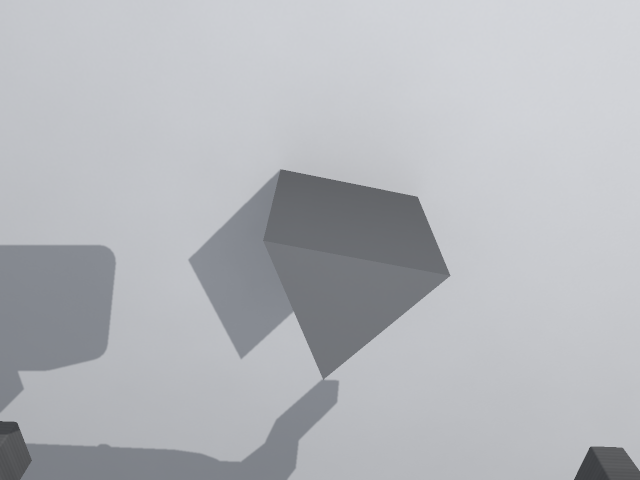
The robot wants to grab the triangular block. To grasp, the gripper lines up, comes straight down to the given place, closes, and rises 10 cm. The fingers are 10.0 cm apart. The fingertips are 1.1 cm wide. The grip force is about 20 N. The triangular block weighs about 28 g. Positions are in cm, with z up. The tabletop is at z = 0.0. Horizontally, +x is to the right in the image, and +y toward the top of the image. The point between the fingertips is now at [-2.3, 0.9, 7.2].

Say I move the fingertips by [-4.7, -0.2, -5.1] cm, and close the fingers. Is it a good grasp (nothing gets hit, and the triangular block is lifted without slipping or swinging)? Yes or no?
No

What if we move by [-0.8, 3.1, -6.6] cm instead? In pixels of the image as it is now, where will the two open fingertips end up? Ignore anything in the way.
[96, 153] and [466, 171]

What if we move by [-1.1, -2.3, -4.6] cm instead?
[100, 356] and [445, 371]

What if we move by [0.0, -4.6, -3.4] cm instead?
[139, 444] and [483, 459]
